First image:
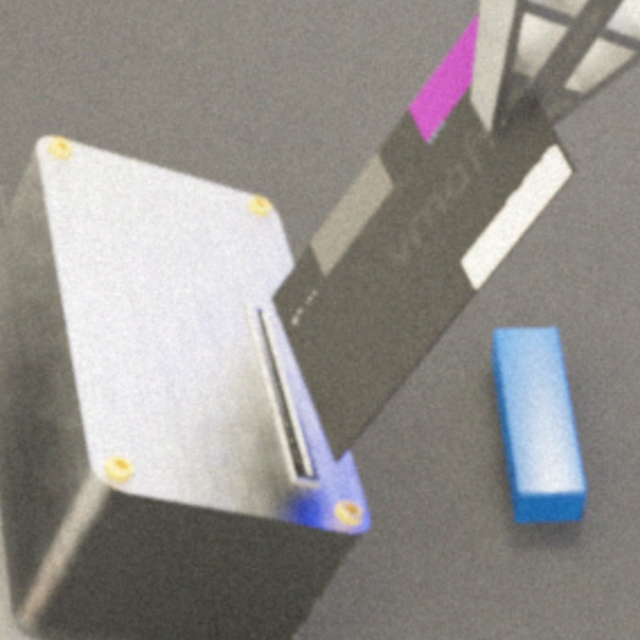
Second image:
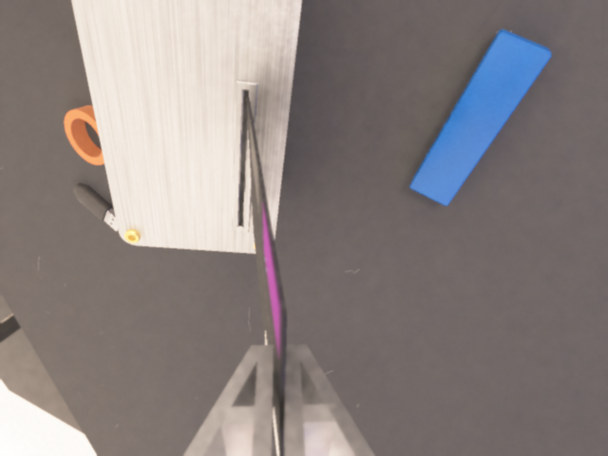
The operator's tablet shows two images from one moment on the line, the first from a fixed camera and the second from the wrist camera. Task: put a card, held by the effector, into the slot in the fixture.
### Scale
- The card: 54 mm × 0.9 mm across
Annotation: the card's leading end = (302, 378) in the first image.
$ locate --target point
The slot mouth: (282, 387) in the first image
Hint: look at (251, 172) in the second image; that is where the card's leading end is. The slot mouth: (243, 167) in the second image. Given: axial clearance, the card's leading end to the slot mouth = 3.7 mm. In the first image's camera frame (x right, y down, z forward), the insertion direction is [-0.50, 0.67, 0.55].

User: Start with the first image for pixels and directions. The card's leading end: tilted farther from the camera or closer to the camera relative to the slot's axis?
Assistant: closer

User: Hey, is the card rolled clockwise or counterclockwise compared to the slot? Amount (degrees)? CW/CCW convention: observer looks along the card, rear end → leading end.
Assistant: 5.3° counterclockwise

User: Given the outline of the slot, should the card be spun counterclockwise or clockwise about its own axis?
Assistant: clockwise

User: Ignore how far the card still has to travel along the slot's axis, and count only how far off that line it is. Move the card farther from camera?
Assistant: No

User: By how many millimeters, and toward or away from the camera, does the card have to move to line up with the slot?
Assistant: 2 mm toward the camera.
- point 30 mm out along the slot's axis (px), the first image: (340, 287)
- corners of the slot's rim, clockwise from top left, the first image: (257, 310), (264, 311), (309, 470), (301, 469)
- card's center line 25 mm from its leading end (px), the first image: (362, 299)
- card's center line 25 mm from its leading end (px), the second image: (256, 213)
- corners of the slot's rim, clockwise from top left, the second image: (243, 92), (248, 93), (242, 226), (238, 226)
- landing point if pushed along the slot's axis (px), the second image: (252, 167)
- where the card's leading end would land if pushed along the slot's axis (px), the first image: (295, 389)

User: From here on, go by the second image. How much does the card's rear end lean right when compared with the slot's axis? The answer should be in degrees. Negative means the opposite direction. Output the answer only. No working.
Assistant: 7.1

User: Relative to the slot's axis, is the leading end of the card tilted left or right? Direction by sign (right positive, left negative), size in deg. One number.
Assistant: -7.1
